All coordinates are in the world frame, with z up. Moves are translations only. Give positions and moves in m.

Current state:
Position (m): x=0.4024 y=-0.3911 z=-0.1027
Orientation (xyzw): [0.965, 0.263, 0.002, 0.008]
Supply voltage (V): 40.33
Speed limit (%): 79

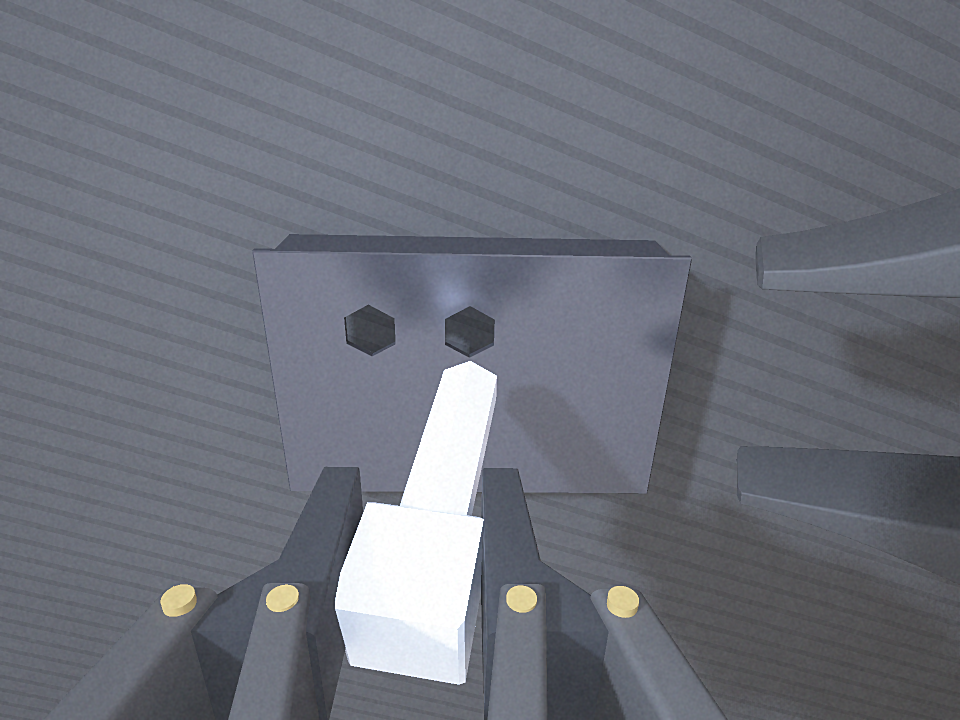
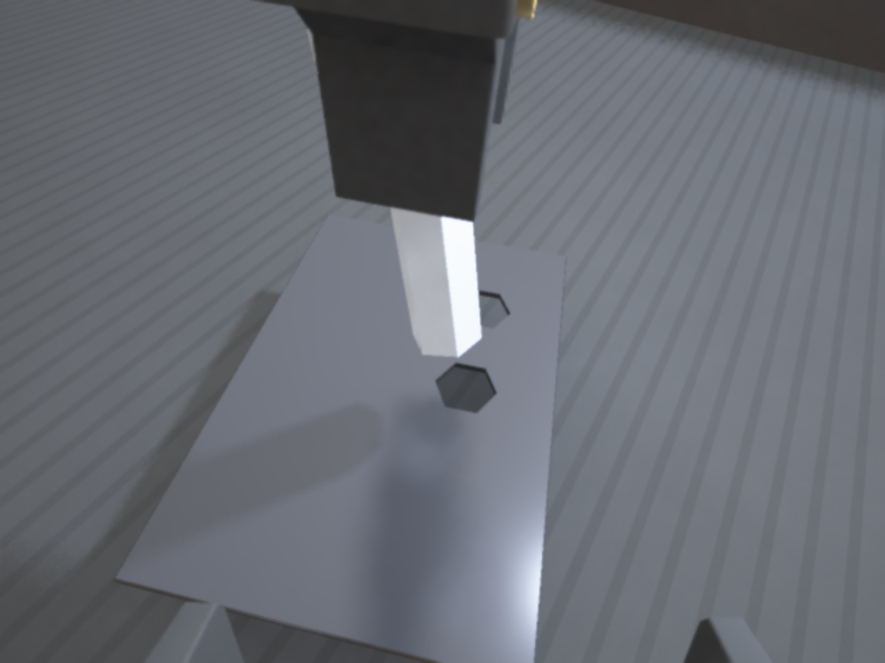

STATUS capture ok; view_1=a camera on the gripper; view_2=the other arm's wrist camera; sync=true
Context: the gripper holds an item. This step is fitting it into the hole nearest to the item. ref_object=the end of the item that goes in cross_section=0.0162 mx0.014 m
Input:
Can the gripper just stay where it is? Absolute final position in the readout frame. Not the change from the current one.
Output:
x=0.4024 y=-0.3911 z=-0.1027
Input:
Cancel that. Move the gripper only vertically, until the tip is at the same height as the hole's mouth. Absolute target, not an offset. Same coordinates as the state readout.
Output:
x=0.4024 y=-0.3911 z=-0.1222
